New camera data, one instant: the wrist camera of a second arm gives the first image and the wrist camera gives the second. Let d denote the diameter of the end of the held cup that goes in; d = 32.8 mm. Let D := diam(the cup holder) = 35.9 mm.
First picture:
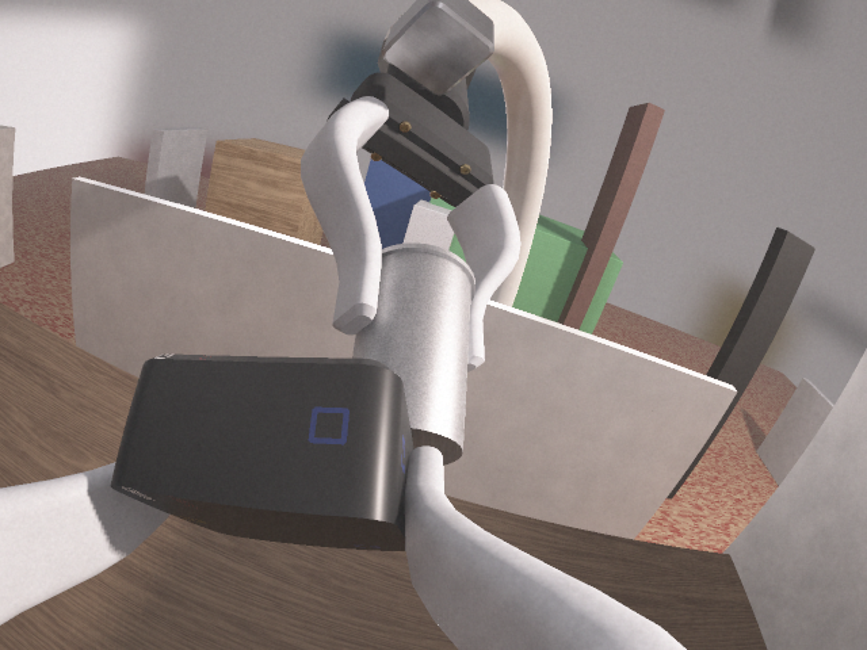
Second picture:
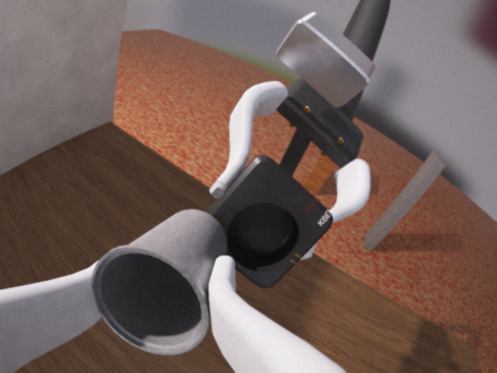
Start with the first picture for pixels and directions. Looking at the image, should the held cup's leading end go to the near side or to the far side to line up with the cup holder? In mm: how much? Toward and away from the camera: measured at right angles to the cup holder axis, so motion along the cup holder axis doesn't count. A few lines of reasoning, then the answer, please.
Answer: The first picture: tip at (401, 449), cup holder at (287, 418)
The second picture: tip at (194, 241), cup holder at (263, 238)
Let g be the gap along the axis, d the offset away from the first picture's camera, and s the offset to the right in the first picture
s ≈ 28.8 mm
In the first picture it looks -3.5 mm out along the axis: 0.94 g - 0.34 d + 0.05 s = -3.5
In the second picture it looks -2.8 mm out along the axis: 0.34 g + 0.75 d - 0.57 s = -2.8
Solving: g = 1.1 mm, d = 17.6 mm
Answer: Near side, 17.6 mm
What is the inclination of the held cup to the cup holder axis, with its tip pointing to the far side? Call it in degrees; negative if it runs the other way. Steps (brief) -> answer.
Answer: Tip at (401, 449)
50 mm back along its center line: (415, 302)
If it were straight, that would be at (408, 299)
The difference has a component of 2.6 px to the far side
At about 1.86 px/mm, that's 2.6 / 1.86 = 1.4 mm
Its rear end leans asin(1.4 / 50) = 2° that way, so its tip points to the near side
Answer: -2
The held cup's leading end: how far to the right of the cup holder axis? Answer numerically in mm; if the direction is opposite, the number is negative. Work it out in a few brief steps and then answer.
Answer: Tip at (401, 449), cup holder at (287, 418)
Gap along the axis ≈ 1.1 mm
Pushed straight in, it lands at (401, 453)
Its miss has a component of 116.4 px right
Scale that way ≈ 4.04 px/mm
Offset = 116.4 / 4.04 = 28.8 mm
Answer: 28.8
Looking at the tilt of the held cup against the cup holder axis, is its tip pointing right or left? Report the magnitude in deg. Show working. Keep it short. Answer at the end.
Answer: Tip at (401, 449)
50 mm back along its center line: (415, 302)
If it were straight, that would be at (408, 299)
The difference has a component of 7.8 px right
At about 3.08 px/mm, that's 7.8 / 3.08 = 2.5 mm
Its rear end leans asin(2.5 / 50) = 3° that way, so its tip points left
Answer: Left, 3 deg
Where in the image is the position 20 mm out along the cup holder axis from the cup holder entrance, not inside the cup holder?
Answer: (300, 344)
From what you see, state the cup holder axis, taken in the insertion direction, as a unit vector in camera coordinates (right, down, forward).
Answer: [-0.01, 0.84, -0.55]
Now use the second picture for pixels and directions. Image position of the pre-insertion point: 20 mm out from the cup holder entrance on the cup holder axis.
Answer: (265, 255)
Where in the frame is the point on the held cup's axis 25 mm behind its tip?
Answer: (178, 262)
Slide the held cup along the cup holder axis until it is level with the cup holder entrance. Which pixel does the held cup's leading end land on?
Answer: (194, 241)
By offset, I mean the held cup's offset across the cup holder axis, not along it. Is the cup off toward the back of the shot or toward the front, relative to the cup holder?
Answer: Toward the back
